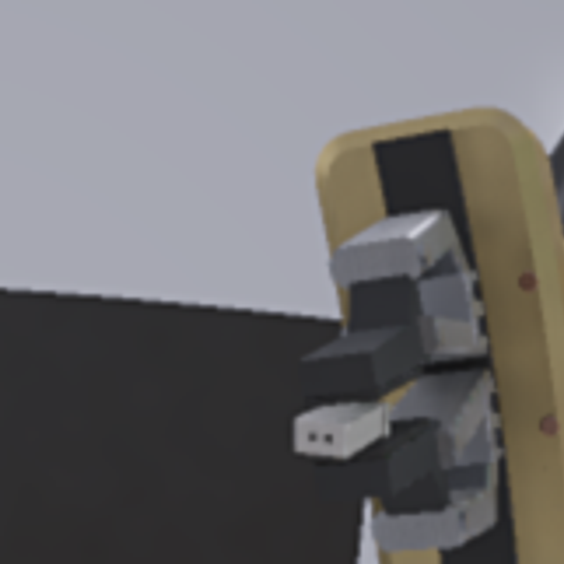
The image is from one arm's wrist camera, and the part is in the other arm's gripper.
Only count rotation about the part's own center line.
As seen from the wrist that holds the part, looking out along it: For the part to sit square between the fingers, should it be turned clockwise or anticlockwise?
clockwise
